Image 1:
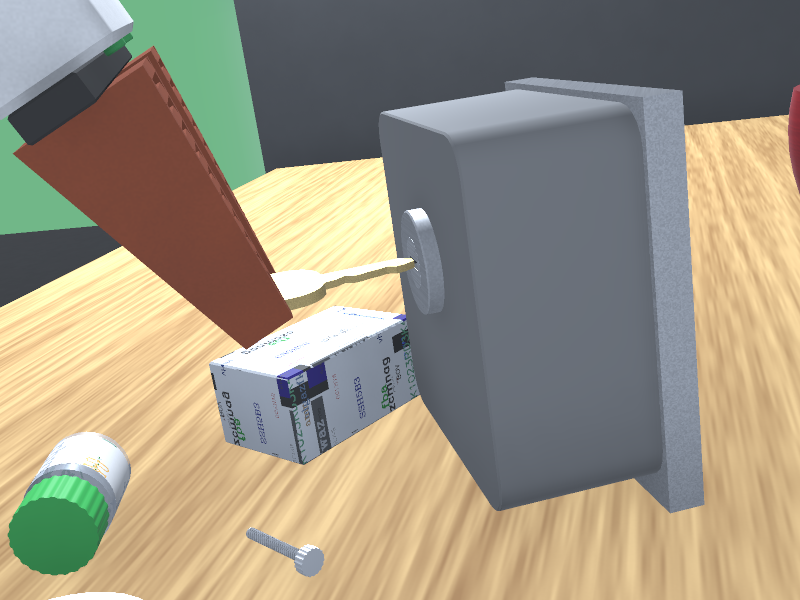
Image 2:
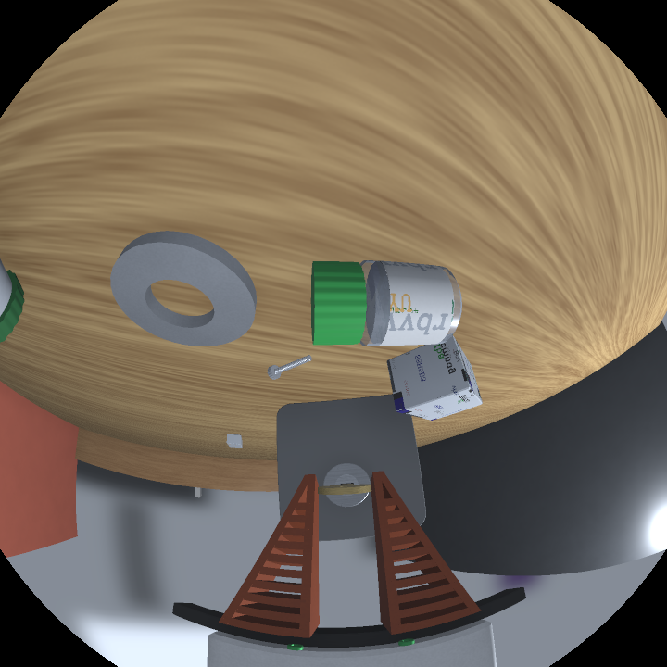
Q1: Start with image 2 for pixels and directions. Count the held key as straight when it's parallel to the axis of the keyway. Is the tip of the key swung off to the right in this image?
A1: Yes.
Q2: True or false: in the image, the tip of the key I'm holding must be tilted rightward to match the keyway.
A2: False
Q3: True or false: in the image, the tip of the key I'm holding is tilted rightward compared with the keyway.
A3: True
